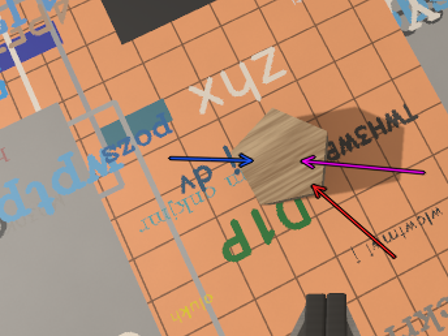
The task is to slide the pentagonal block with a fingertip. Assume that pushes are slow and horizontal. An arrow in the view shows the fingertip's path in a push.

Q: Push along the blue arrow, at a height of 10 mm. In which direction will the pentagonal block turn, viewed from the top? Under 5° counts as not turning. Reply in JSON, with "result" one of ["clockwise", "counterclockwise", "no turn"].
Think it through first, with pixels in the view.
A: The push goes from (170, 158) to (251, 160).
In the view, it goes mostly right.
The center of mass is at (286, 160).
The push's line passes through the center of mass.
Pushing right, through the center of mass, slides it with almost no turn.
Answer: {"result": "no turn"}
